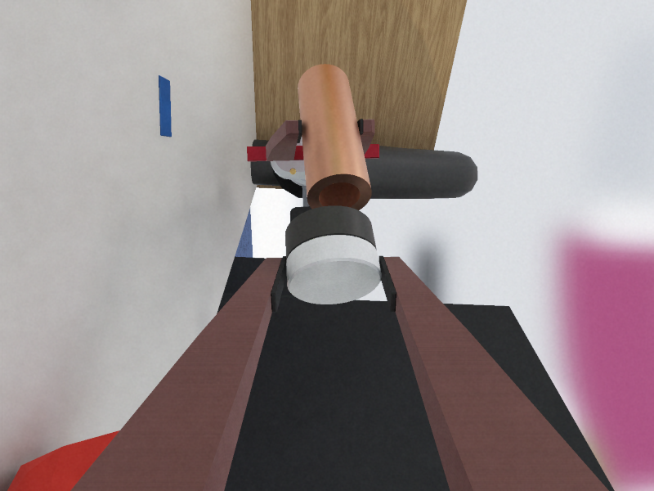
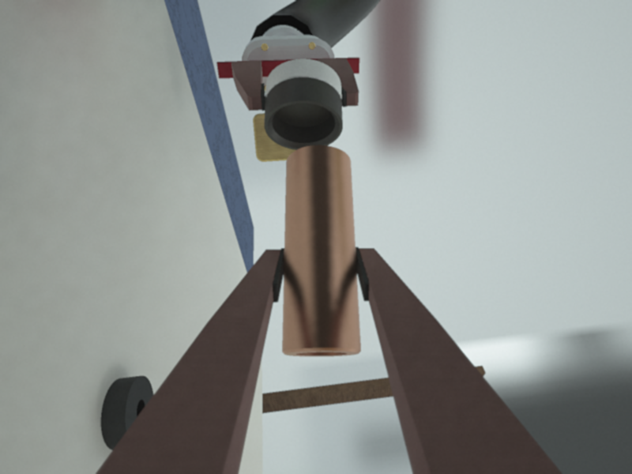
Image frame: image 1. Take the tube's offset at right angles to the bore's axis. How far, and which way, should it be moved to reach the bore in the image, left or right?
6.6 mm left
